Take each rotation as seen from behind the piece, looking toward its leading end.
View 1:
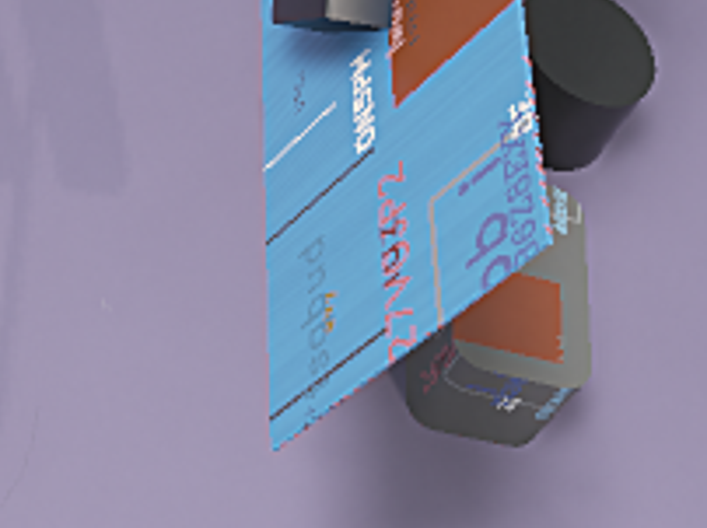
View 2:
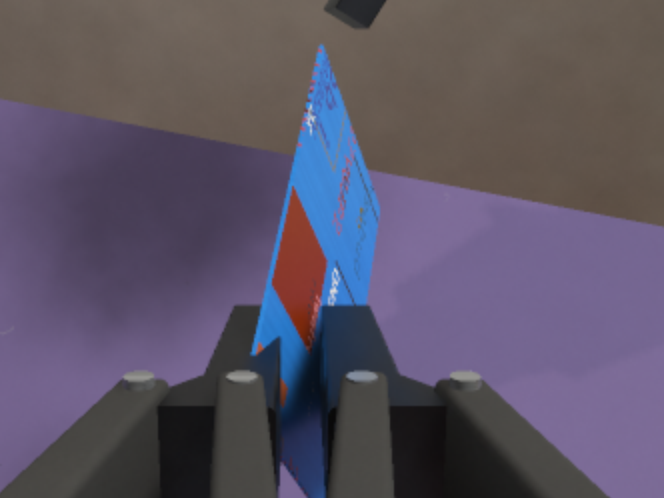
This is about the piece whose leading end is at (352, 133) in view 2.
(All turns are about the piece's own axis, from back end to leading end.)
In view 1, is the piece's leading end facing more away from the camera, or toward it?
toward
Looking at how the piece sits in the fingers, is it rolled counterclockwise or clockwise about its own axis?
counterclockwise
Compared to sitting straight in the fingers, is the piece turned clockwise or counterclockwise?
counterclockwise
